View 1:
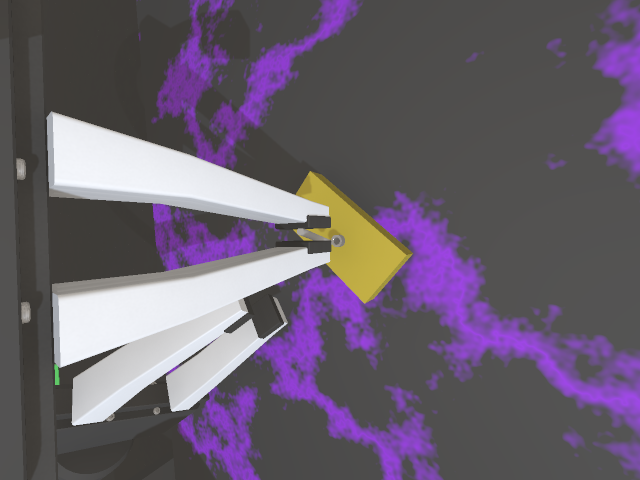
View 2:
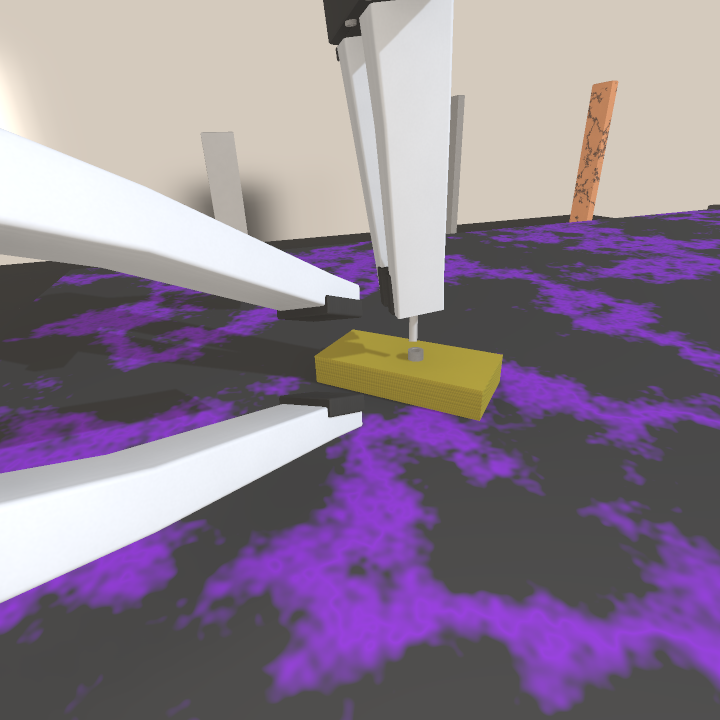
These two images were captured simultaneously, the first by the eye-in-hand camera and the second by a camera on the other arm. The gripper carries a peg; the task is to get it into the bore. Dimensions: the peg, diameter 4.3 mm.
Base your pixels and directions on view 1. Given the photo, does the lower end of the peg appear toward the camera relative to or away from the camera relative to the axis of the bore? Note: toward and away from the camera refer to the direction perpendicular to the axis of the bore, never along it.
away

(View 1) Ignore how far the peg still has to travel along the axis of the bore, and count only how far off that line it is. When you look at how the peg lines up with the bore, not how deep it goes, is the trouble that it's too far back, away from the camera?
Yes

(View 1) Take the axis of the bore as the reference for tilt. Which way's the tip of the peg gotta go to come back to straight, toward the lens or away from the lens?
Toward

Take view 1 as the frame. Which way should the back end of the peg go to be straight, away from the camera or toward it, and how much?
Away from the camera, 6 degrees.

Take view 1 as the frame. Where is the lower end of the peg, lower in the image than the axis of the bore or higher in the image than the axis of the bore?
lower

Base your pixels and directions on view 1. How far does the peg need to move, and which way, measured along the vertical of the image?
1.1 mm toward the top

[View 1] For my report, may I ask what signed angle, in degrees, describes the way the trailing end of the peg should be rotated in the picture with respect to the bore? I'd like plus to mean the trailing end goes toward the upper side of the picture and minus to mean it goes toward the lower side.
-12°

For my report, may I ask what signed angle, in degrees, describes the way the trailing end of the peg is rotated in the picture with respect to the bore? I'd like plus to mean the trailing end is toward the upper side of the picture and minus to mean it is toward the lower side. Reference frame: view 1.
+12°
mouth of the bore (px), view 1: x=336, y=240
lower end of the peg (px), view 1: x=329, y=243
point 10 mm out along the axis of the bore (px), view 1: x=328, y=241
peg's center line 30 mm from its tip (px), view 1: x=305, y=233
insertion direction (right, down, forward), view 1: [0.52, -0.02, 0.86]
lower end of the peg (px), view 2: x=412, y=341
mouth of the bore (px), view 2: x=415, y=350
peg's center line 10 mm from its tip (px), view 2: x=413, y=321
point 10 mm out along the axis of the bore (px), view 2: x=416, y=332
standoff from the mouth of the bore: 0.59 cm
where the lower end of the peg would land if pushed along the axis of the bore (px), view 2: x=412, y=351
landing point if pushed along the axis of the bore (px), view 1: x=333, y=242

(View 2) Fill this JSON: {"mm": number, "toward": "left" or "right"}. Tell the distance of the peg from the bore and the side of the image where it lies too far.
{"mm": 1.6, "toward": "left"}

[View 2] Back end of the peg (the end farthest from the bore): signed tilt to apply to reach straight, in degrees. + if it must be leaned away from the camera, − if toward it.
-13°

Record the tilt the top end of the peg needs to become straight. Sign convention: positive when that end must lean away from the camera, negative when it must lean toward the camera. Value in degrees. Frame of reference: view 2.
-13°
